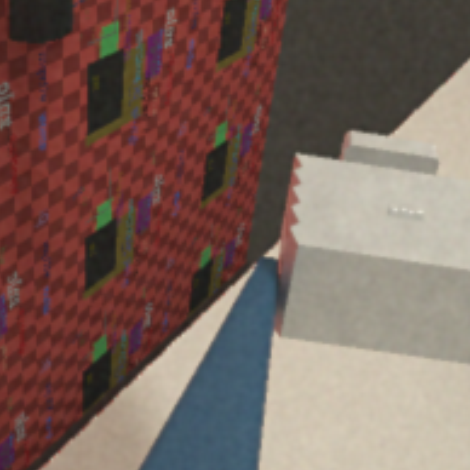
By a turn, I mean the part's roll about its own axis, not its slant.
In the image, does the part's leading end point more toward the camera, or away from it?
away
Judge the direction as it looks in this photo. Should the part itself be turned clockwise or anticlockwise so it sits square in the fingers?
anticlockwise
